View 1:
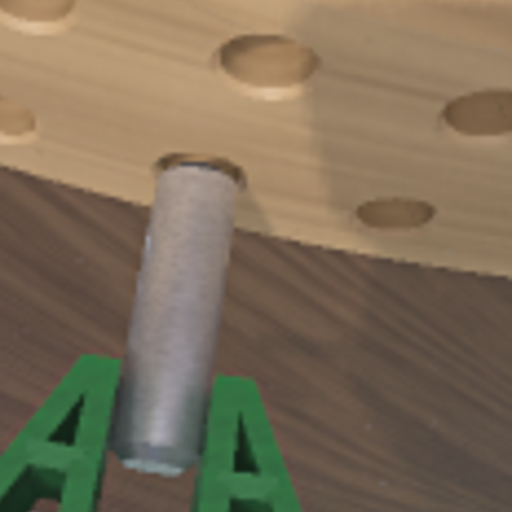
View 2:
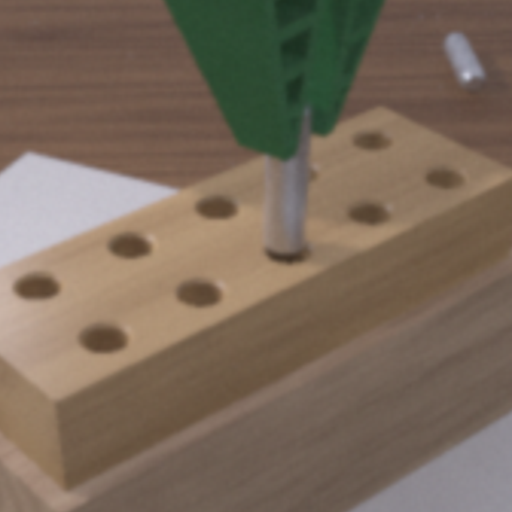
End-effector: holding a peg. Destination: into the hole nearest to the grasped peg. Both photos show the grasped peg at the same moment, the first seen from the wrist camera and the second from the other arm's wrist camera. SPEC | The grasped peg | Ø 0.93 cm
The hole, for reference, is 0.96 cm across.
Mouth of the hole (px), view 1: (199, 176)
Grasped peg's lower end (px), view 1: (199, 173)
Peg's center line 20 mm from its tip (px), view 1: (174, 329)
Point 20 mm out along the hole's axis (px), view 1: (174, 329)
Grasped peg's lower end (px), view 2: (284, 247)
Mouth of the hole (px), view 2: (289, 250)
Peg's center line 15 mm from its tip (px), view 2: (286, 188)
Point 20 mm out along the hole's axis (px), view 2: (289, 170)
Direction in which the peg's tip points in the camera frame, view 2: [-0.01, 0.78, 0.62]
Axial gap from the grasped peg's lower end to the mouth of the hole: 0.2 mm
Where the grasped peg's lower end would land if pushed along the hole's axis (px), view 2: (284, 248)
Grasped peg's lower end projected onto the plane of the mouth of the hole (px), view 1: (200, 171)
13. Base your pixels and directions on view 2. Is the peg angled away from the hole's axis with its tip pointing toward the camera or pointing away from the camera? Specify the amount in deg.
1 degree away
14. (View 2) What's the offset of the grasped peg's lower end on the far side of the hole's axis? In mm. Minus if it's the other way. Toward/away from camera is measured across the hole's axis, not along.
+0.7
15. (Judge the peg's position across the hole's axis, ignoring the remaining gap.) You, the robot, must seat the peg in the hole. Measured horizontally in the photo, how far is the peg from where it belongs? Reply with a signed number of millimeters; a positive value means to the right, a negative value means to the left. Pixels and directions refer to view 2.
-1.0 mm
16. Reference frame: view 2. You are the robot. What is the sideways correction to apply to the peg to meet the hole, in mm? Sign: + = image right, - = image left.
+1.0 mm
